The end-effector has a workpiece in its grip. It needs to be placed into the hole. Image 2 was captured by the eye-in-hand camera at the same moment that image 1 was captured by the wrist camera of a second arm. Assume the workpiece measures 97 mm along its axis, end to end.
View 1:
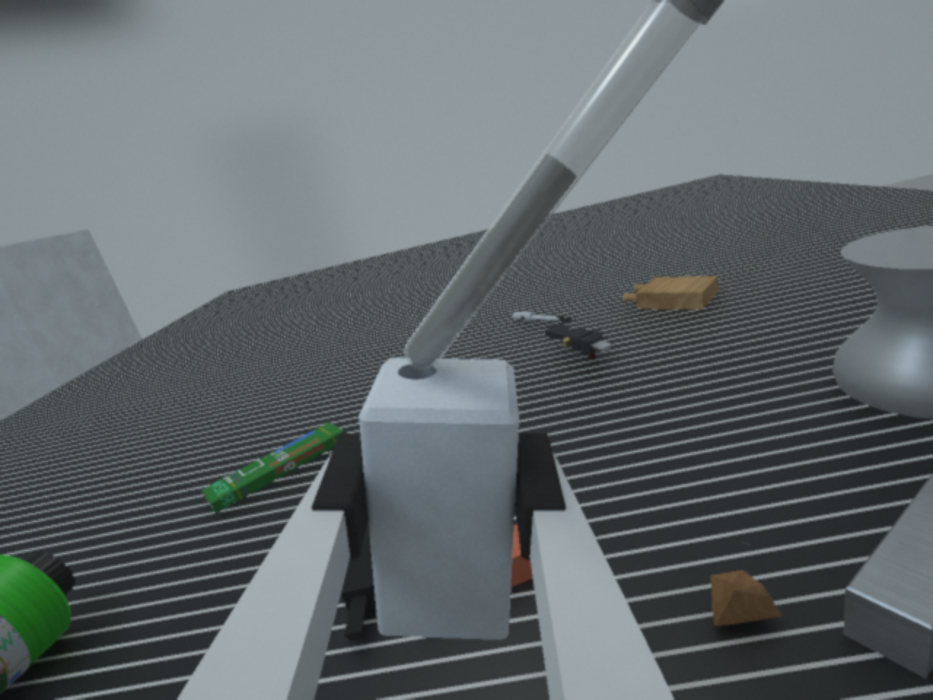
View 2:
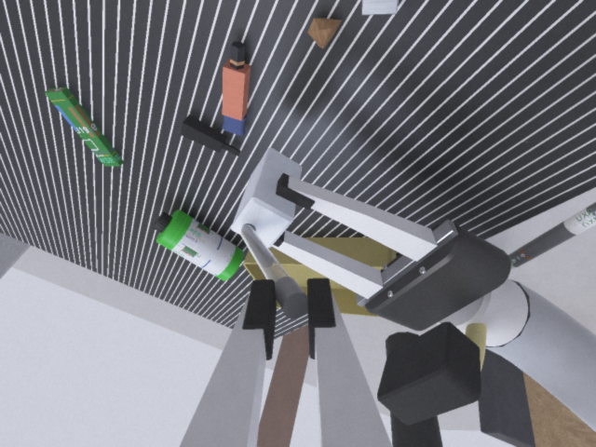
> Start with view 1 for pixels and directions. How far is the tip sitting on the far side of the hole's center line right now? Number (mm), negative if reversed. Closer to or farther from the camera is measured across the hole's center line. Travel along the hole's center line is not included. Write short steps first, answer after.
View 1: tip at (413, 364), hole at (416, 371)
View 2: tip at (245, 229), hole at (248, 228)
Let g be the gap along the axis, d the offset away from view 1's camera, and s the offset to the right in view 1
s ≈ -0.7 mm
In view 1 it looks 1.6 mm out along the axis: 0.91 g + 0.42 d = 1.6
In view 2 it looks -1.9 mm across the axis (right is positive): -1.0 d + 0.1 s = -1.9
Solving: g = 0.9 mm, d = 1.8 mm
Answer: 1.8
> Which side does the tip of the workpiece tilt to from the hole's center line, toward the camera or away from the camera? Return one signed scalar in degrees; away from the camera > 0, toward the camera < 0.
14
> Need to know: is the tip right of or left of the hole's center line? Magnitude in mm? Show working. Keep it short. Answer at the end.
Tip at (413, 364), hole at (416, 371)
Gap along the axis ≈ 0.9 mm
Pushed straight in, it lands at (413, 367)
Its miss has a component of 3.2 px left
Scale that way ≈ 4.35 px/mm
Offset = 3.2 / 4.35 = 0.7 mm
Answer: Left, 0.7 mm
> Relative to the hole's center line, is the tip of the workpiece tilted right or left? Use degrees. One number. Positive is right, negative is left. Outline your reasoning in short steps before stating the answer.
Tip at (413, 364)
50 mm back along its center line: (549, 182)
If it were straight, that would be at (403, 129)
The difference has a component of 139.1 px right
At about 5.2 px/mm, that's 139.1 / 5.2 = 26.7 mm
Its rear end leans asin(26.7 / 50) = 32° that way, so its tip points left
Answer: -32
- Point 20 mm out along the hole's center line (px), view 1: (413, 286)
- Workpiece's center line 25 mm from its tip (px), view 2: (253, 242)
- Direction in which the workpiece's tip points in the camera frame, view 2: [-0.33, -0.25, 0.91]
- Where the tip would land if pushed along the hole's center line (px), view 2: (245, 228)
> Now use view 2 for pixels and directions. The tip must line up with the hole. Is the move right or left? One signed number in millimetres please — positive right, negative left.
1.9
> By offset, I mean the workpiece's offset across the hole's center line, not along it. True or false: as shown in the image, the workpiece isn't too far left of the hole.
False
